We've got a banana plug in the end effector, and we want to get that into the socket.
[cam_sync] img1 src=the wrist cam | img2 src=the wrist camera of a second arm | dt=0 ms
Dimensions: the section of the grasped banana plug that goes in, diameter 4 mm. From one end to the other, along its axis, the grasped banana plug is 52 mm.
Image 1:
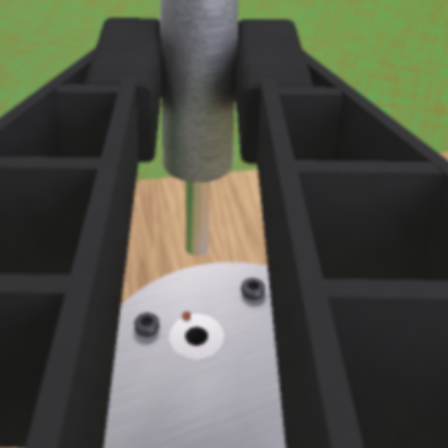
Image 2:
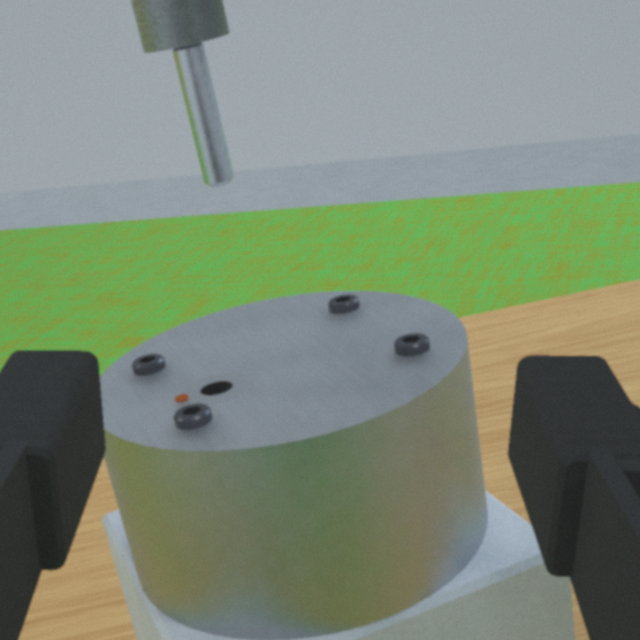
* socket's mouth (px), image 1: (196, 336)
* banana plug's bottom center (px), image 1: (196, 250)
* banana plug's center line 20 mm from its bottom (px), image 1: (197, 151)
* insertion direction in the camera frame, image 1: [0.01, 0.88, 0.47]
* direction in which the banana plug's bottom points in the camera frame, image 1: [0.00, 0.90, 0.44]
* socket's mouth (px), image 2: (216, 388)
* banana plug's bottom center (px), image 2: (220, 184)
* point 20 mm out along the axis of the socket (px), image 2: (186, 254)
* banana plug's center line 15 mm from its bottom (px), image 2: (192, 67)
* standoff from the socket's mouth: 28 mm
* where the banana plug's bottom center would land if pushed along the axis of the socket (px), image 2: (261, 380)
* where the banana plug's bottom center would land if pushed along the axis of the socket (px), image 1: (198, 364)
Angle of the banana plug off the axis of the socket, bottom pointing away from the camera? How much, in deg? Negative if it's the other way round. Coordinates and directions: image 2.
-1
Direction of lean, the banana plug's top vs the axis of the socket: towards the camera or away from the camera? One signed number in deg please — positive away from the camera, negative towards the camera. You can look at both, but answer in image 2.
1
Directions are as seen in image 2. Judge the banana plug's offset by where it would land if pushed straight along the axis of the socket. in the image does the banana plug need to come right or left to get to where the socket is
left
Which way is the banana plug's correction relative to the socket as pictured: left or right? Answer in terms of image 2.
Left
